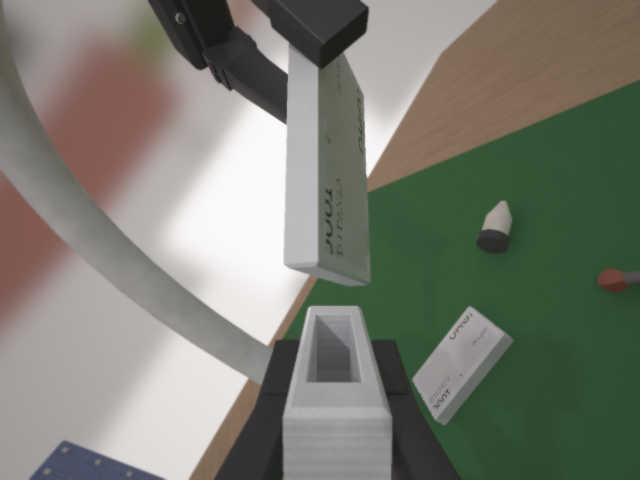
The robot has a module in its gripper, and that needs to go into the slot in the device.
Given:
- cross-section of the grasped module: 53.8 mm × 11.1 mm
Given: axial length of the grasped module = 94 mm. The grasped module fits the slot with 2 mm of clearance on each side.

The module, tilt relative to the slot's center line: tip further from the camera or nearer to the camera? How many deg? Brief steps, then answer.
If it were straight, the module would be seen about 77° from end-on
It's seen about 98° from end-on
Its tail end leans 98 - 77 = 21° further from the camera, so its tip points nearer to the camera
Answer: Nearer, 21°
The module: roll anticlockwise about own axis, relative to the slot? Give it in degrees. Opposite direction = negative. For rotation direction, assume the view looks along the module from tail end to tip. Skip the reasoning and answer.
-22
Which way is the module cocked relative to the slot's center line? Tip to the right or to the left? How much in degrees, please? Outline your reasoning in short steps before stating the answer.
Tip at (335, 278)
50 mm back along its center line: (333, 150)
If it were straight, that would be at (335, 132)
The difference has a component of 1.7 px to the left
At about 2.75 px/mm, that's 1.7 / 2.75 = 0.6 mm
Its tail end leans asin(0.6 / 50) = 1° that way, so its tip points to the right
Answer: Right, 1°
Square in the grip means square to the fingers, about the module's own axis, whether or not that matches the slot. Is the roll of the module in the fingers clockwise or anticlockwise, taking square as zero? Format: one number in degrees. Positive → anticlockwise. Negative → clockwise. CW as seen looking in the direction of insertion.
-22
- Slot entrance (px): (334, 339)
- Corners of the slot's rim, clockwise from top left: (316, 313), (350, 313), (361, 381), (307, 381)
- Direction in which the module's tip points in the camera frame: [0.01, 0.97, -0.24]
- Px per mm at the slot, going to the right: 2.7
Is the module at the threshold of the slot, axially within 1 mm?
No
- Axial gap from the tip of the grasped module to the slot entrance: 23.2 mm
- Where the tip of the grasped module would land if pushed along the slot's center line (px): (335, 341)
